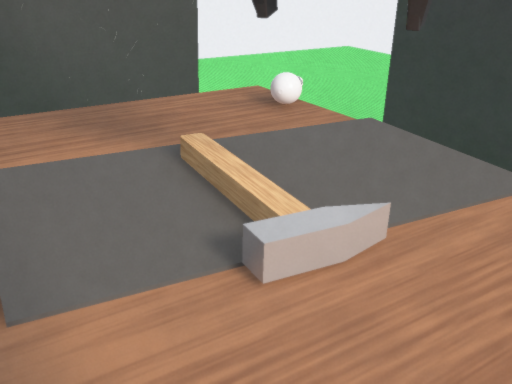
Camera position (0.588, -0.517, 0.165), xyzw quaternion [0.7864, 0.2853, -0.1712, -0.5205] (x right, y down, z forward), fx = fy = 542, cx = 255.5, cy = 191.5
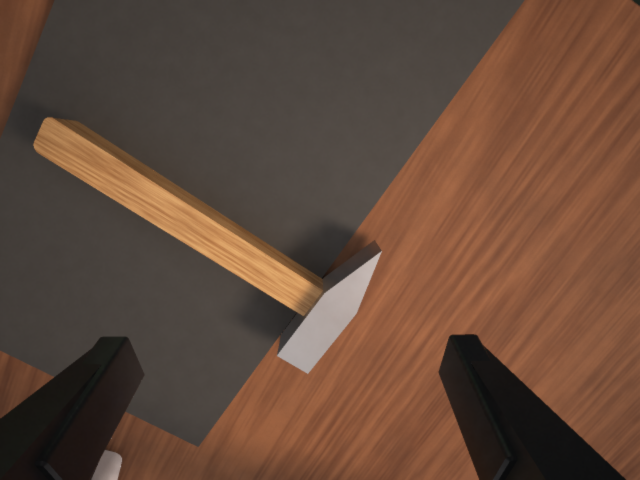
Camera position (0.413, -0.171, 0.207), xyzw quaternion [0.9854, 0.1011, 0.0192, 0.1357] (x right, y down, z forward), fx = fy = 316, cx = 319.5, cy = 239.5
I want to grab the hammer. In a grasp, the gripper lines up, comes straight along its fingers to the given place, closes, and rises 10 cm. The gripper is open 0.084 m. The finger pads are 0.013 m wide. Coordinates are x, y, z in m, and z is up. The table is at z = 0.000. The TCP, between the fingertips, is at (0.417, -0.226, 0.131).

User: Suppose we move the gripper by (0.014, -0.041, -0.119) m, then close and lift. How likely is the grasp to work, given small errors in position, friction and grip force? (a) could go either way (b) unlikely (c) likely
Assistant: a

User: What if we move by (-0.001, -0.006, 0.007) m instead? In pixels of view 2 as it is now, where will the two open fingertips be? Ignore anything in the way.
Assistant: (117, 392) and (441, 390)

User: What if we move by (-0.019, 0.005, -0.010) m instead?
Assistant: (90, 309) and (373, 308)

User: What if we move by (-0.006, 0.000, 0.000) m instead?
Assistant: (115, 352) and (421, 350)

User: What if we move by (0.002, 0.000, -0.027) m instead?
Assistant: (184, 309) and (418, 308)
